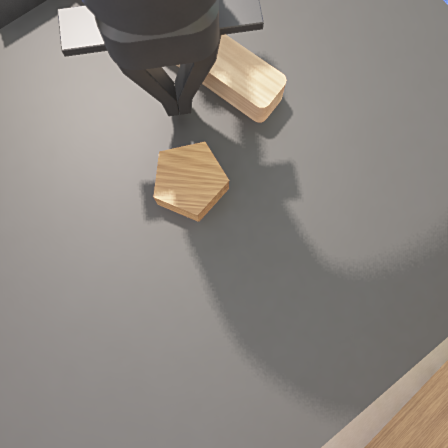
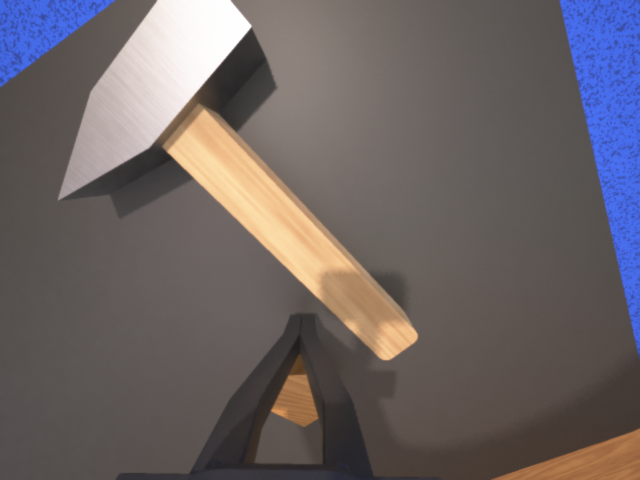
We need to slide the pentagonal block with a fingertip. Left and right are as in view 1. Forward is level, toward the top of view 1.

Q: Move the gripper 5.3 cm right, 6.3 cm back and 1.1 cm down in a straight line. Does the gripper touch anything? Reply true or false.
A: true
